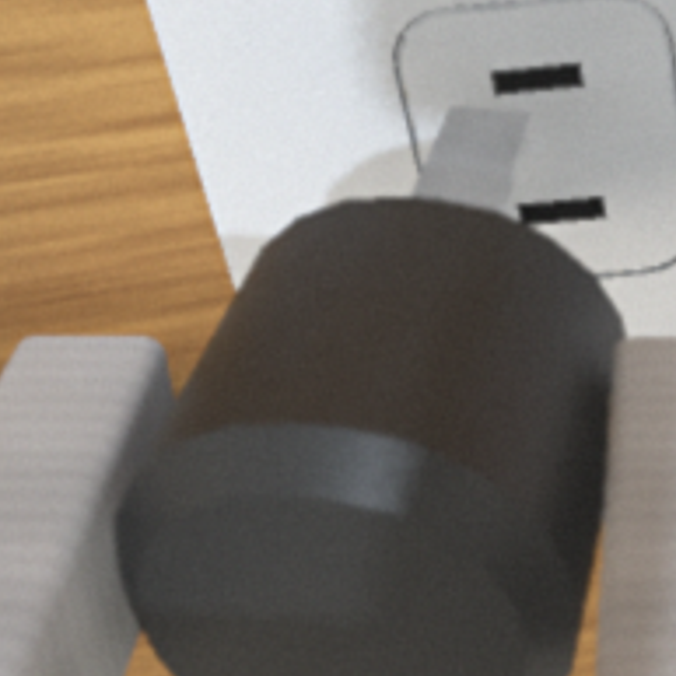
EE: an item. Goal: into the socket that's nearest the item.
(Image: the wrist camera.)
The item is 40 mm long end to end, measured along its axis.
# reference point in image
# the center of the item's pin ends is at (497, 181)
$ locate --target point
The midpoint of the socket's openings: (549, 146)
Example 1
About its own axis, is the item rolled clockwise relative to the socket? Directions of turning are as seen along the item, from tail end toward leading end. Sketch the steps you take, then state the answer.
Across its leading end, its midline runs from (457, 178) to (537, 185)
Matched to the socket, that would run from (458, 182) to (536, 181)
So it's rolled about 7° clockwise
Answer: yes
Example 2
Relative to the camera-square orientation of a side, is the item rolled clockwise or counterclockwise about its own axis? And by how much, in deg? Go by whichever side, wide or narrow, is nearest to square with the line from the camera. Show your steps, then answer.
Across its leading end, its midline runs from (457, 178) to (537, 185)
Square to the camera, that would run from (459, 168) to (535, 195)
So it's rolled about 19° counterclockwise
Answer: counterclockwise, 19°
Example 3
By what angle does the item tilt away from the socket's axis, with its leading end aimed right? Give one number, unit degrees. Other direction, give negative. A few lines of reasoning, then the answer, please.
Leading end at (497, 181)
30 mm back along its center line: (383, 491)
If it were straight, that would be at (441, 487)
The difference has a component of 57.7 px left
At about 16.78 px/mm, that's 57.7 / 16.78 = 3.4 mm
Its tail end leans asin(3.4 / 30) = 7° that way, so its leading end points right
Answer: 7
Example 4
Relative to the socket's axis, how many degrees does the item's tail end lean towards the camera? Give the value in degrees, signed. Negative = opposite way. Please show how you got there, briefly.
If it were straight, the item would be seen about 37° from end-on
It's seen about 40° from end-on
Its tail end leans 40 - 37 = 3° farther from the camera, so its leading end points closer to the camera
Answer: -3
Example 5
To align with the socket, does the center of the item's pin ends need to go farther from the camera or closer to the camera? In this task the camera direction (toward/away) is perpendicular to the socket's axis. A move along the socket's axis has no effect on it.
closer
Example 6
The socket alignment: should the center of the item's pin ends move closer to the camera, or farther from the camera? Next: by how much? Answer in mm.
closer, 1.5 mm
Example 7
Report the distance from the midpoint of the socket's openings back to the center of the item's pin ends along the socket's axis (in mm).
3.4 mm
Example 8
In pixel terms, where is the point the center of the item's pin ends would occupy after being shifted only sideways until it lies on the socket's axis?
(546, 172)
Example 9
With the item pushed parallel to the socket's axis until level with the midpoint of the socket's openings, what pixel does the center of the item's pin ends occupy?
(502, 156)
